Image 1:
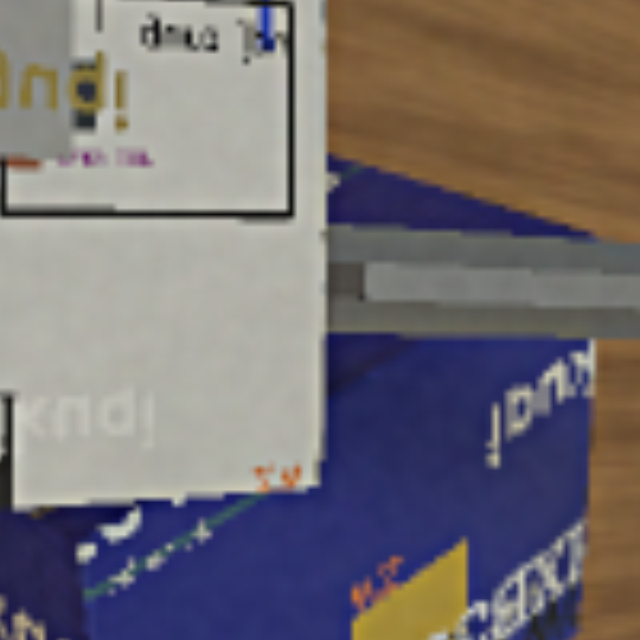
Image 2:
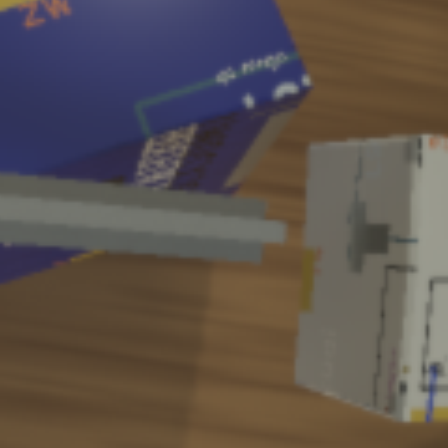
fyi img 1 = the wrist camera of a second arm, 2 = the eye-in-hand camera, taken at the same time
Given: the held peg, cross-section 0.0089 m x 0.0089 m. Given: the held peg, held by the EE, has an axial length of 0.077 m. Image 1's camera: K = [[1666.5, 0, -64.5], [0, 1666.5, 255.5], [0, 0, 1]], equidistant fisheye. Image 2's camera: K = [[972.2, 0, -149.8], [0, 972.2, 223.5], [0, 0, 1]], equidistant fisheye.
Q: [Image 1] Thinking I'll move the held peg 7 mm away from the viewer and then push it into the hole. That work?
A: No. That move goes the wrong way. Swing the held peg's back end 2° toward the top of the picture, pivoting on its tip. Shift the held peg 7 mm toward the viewer. Then slide it straight in.

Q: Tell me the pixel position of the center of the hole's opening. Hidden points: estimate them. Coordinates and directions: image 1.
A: x=253, y=281

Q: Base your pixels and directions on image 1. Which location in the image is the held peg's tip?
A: x=337, y=279

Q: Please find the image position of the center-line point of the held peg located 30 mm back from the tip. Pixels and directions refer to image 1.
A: x=612, y=290

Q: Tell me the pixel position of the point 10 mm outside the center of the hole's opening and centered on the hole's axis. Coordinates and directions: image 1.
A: x=363, y=280

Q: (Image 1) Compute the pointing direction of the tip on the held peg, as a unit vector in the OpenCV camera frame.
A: [-0.95, -0.04, -0.31]

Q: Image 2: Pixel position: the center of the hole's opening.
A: x=368, y=238

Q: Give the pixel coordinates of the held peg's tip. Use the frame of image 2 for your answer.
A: x=270, y=231

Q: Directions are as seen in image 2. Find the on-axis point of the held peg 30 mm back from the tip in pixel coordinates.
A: x=72, y=213

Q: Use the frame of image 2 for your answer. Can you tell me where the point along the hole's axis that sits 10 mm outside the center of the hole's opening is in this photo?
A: x=308, y=235

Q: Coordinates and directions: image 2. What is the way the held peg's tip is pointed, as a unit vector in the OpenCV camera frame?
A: [0.99, 0.08, 0.11]

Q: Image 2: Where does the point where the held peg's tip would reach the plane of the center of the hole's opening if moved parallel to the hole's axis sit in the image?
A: x=341, y=235

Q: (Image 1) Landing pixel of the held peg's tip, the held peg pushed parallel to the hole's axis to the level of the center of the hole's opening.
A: x=207, y=280
